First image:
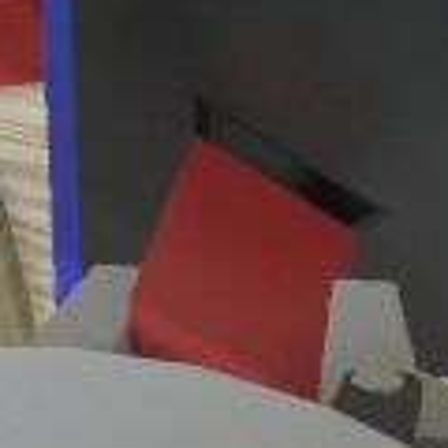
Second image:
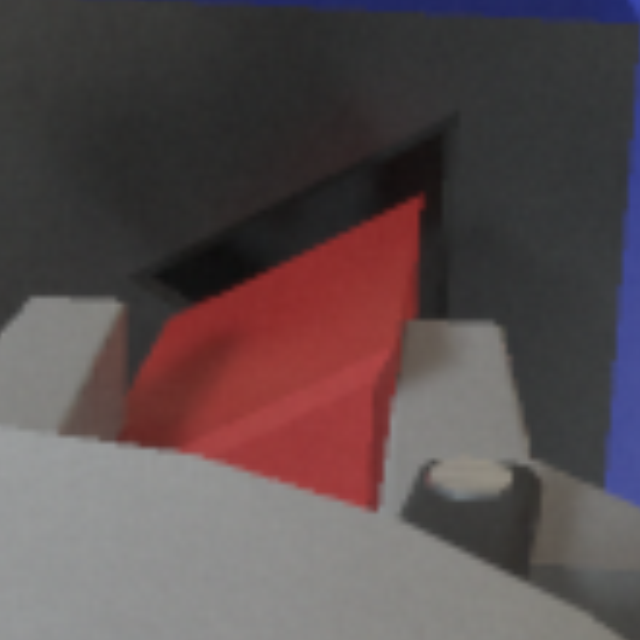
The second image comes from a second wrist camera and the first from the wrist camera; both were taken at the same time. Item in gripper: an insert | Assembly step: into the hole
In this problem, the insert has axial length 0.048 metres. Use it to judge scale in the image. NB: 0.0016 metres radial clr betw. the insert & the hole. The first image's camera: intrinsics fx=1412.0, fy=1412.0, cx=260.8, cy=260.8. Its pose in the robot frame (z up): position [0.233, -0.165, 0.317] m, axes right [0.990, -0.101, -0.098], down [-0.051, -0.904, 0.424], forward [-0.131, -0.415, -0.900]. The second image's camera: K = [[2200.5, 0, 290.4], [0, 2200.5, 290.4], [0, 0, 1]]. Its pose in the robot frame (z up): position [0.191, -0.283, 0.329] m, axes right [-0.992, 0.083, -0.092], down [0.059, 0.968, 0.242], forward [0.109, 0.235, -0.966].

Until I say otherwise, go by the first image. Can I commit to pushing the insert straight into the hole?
Not yet. Shift the insert 1 mm farther from the camera. Then slide it straight in.
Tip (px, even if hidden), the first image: (248, 221)
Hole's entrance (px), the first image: (254, 207)
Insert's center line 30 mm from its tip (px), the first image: (220, 329)
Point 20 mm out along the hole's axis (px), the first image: (237, 270)
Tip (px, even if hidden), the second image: (332, 326)
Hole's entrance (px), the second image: (340, 290)
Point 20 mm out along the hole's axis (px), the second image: (322, 351)
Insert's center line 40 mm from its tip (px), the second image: (289, 481)
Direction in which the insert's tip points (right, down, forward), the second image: [0.09, -0.24, 0.97]
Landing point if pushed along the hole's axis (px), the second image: (339, 303)
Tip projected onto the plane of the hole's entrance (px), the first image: (254, 198)
